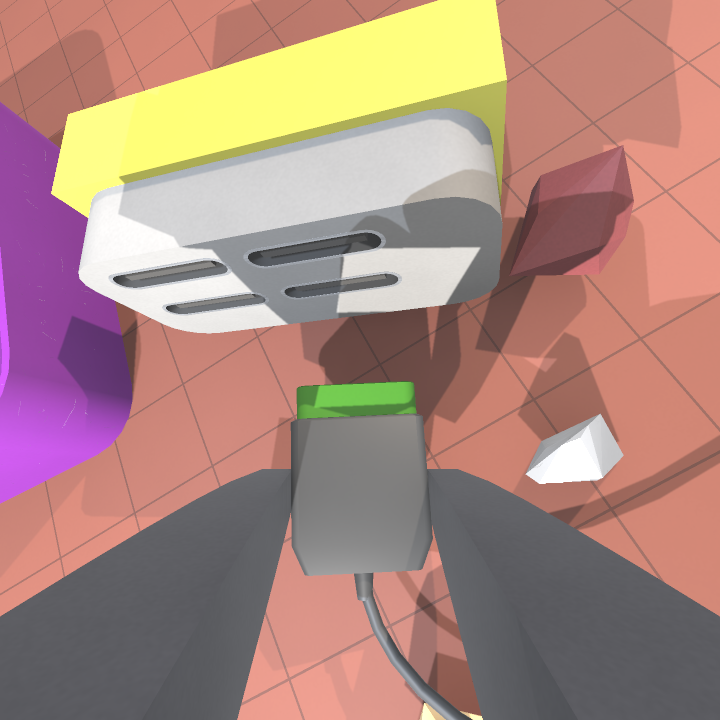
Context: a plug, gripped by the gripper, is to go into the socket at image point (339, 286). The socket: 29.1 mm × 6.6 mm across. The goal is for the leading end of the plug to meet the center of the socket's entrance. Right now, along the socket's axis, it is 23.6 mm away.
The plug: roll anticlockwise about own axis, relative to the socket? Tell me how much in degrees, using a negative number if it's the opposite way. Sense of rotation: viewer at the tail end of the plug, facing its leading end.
-16

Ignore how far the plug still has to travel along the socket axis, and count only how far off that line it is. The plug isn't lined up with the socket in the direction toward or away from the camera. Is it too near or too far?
Too far

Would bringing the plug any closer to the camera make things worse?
No
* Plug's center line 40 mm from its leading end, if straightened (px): x=357, y=563
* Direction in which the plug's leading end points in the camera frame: [-0.05, -0.97, 0.25]
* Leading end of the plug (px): x=355, y=385

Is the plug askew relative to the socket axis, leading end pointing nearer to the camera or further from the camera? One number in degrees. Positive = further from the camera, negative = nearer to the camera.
-2

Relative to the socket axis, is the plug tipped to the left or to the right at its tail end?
Right

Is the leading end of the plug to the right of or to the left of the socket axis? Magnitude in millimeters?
Right, 3.6 mm

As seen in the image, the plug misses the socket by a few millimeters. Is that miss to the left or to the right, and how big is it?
To the right, 3.6 mm
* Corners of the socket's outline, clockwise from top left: x=280, y=288, x=394, y=271, x=399, y=284, x=291, y=299
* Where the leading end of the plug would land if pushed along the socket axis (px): x=354, y=297
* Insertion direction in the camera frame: [-0.02, -0.96, 0.28]
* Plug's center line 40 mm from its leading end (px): x=363, y=562
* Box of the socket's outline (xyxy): [280, 271, 399, 299]
